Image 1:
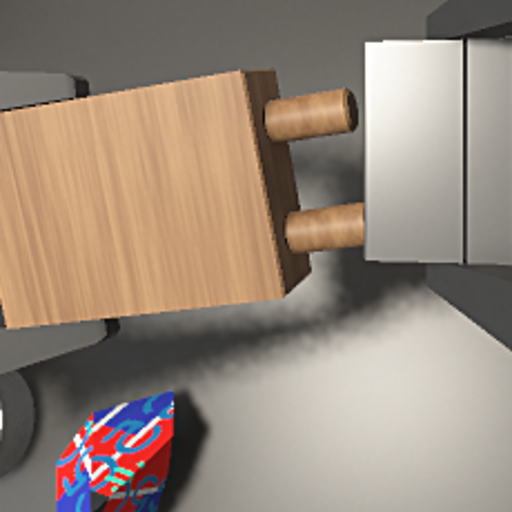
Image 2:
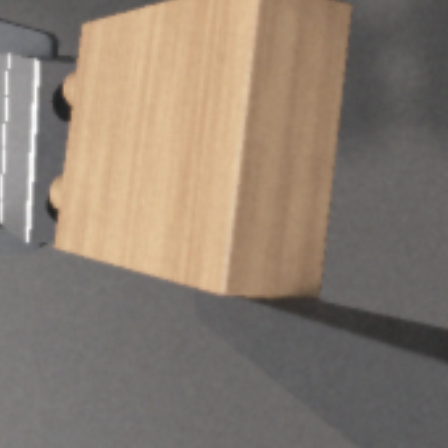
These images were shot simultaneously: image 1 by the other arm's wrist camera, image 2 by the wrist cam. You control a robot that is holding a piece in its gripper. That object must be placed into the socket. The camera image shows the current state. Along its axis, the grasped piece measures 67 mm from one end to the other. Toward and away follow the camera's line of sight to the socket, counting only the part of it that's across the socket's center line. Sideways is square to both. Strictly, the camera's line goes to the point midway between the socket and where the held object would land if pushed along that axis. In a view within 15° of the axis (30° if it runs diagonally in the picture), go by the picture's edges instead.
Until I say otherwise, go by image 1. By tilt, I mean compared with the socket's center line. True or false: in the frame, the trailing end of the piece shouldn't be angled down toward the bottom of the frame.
True

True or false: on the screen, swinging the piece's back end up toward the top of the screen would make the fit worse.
False

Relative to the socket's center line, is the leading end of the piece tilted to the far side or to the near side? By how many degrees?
1° to the near side

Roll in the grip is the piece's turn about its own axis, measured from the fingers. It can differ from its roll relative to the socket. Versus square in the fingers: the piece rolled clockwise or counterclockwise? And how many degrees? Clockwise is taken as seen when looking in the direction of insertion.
7° clockwise

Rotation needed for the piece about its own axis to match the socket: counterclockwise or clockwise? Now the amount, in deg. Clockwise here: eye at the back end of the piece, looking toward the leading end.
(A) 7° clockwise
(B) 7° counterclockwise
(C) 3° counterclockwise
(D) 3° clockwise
B
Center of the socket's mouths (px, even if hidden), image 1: (374,151)
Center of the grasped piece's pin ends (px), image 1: (363,166)
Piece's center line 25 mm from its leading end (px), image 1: (223,186)
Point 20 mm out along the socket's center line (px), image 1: (260,151)
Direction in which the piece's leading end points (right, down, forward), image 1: [0.97, -0.14, -0.20]
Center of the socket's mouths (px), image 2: (69,152)
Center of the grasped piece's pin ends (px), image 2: (74,140)
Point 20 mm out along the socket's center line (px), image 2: (114,171)
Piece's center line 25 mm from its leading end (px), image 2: (134,141)
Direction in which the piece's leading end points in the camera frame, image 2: [-0.51, -0.01, 0.86]
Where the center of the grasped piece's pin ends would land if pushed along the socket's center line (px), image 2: (70,139)
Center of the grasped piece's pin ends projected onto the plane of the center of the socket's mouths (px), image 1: (374,166)

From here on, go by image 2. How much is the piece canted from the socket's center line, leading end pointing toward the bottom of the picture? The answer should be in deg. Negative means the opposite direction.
8
